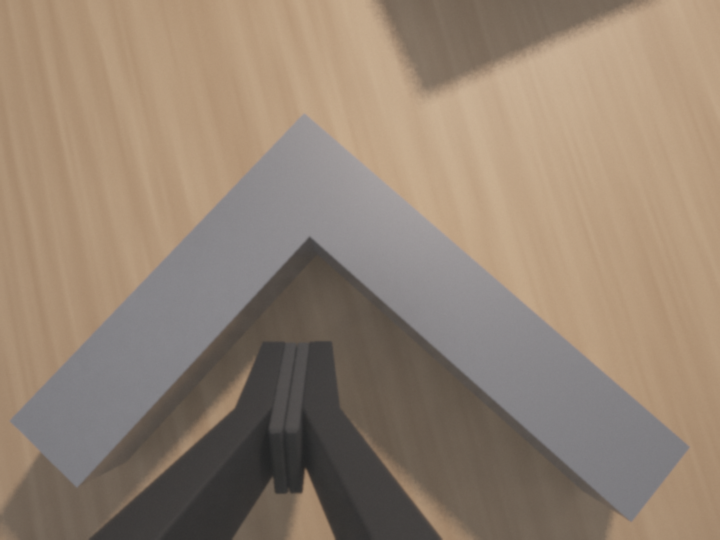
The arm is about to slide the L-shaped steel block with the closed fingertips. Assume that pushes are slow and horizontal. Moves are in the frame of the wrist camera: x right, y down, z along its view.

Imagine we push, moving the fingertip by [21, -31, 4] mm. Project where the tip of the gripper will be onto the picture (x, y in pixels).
[397, 225]

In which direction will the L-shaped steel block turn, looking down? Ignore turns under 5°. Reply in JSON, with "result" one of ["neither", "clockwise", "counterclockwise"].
{"result": "neither"}
